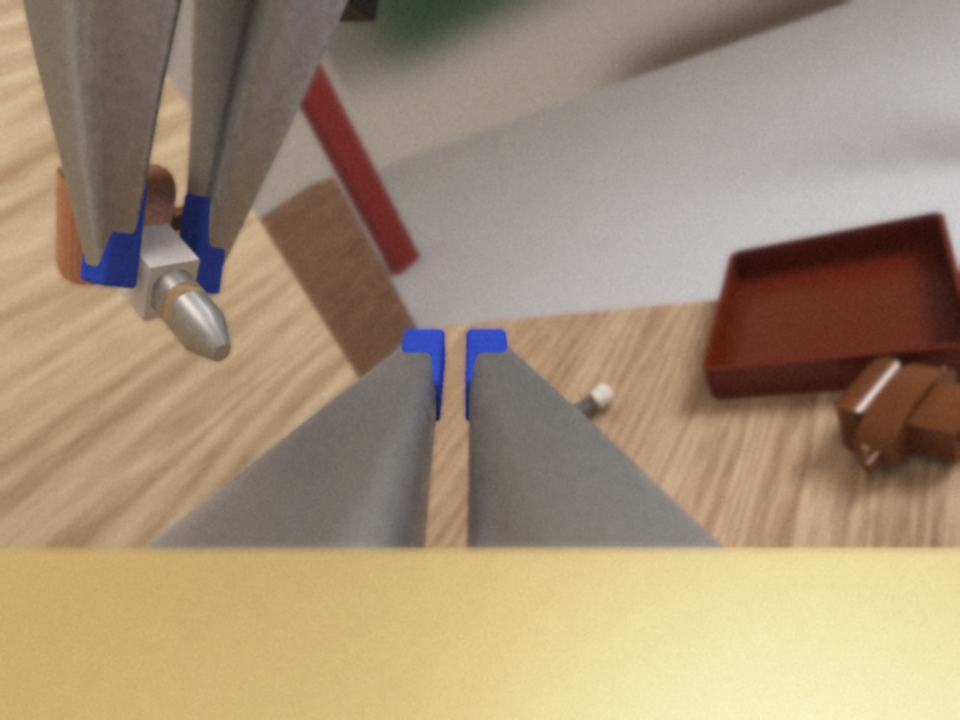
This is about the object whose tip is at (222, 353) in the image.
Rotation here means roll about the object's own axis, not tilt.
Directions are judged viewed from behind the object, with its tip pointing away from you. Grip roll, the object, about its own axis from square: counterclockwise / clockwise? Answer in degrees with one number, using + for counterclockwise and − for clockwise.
-19
